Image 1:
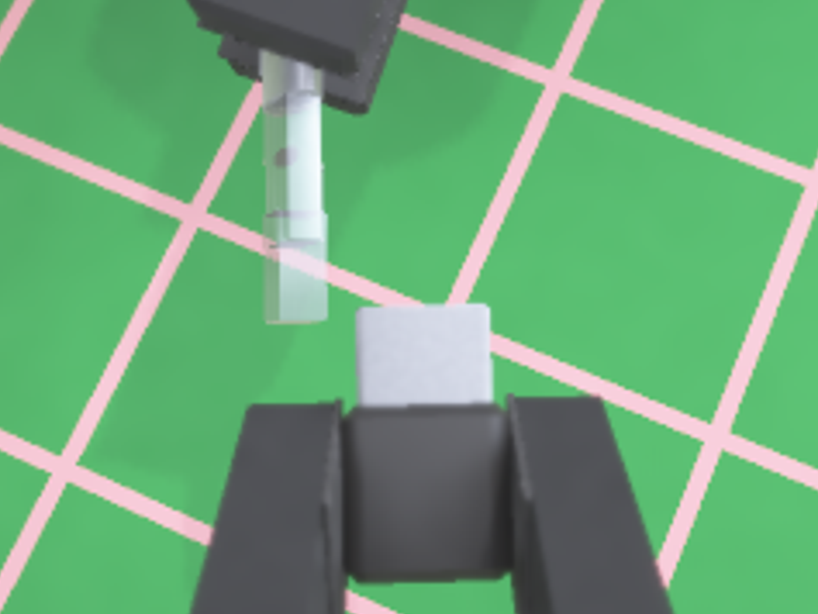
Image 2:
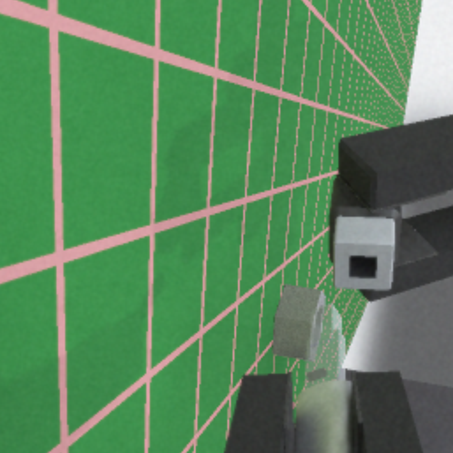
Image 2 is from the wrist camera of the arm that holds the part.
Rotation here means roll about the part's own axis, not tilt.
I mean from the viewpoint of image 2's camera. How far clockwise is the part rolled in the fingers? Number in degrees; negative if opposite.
-25
